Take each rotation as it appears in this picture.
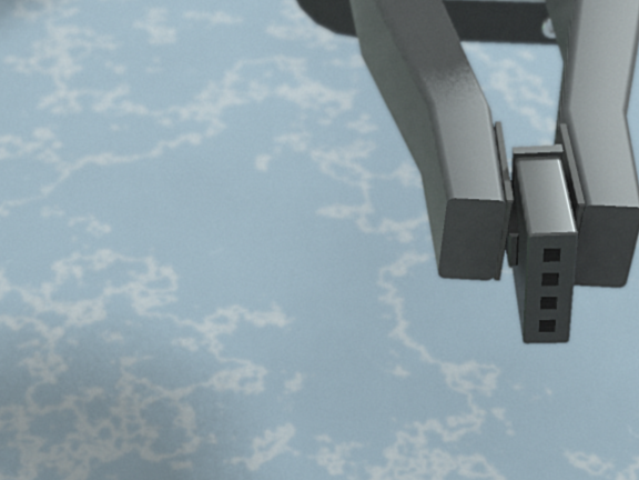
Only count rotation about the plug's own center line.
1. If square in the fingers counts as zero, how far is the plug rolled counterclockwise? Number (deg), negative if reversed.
+6
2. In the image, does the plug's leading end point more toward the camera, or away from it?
toward
